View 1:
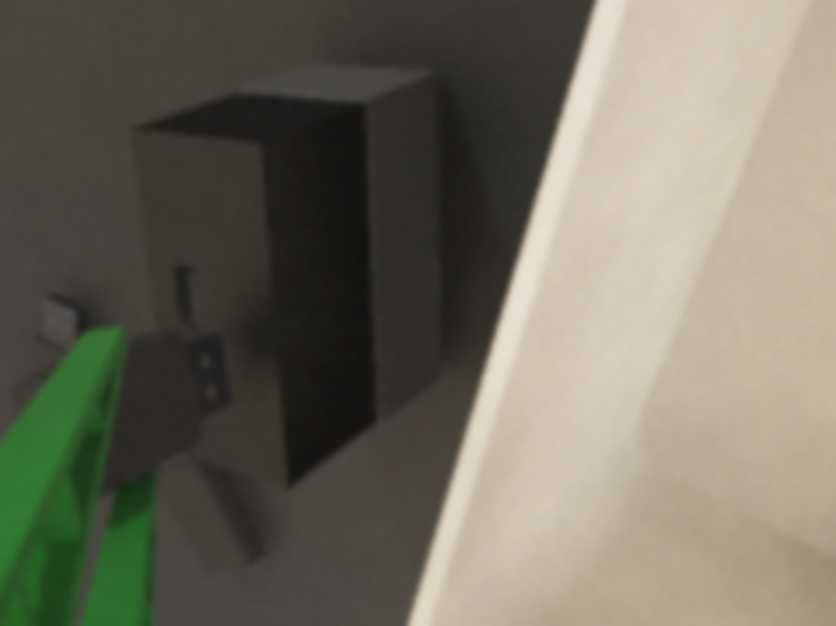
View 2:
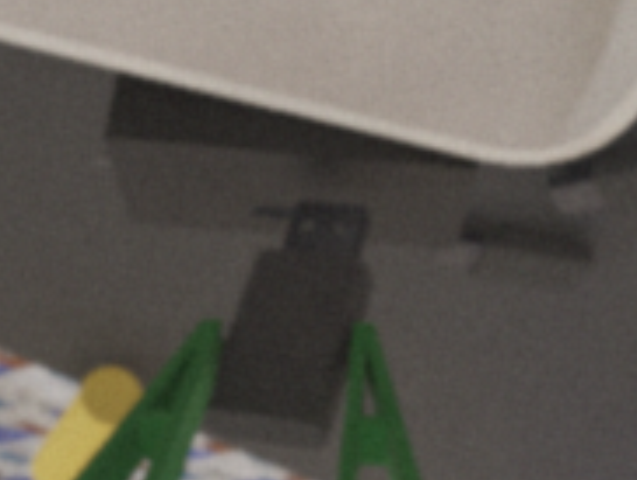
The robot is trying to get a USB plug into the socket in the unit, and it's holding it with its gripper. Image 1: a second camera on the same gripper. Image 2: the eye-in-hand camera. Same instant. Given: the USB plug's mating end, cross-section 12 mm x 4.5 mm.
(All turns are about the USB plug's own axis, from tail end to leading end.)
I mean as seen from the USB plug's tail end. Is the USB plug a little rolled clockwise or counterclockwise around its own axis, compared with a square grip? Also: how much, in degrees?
counterclockwise, 7°
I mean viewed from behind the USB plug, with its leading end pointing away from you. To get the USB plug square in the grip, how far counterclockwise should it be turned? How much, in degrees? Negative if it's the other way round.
-7
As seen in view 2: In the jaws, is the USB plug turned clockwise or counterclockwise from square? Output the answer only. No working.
counterclockwise
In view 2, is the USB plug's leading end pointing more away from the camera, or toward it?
away
